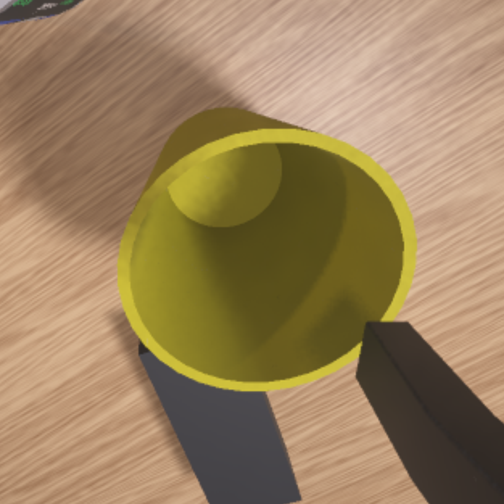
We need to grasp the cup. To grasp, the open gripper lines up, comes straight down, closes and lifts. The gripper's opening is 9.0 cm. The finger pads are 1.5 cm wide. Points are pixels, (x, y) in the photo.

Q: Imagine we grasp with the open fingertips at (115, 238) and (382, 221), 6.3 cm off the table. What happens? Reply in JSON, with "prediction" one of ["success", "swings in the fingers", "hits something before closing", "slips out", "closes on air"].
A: {"prediction": "success"}
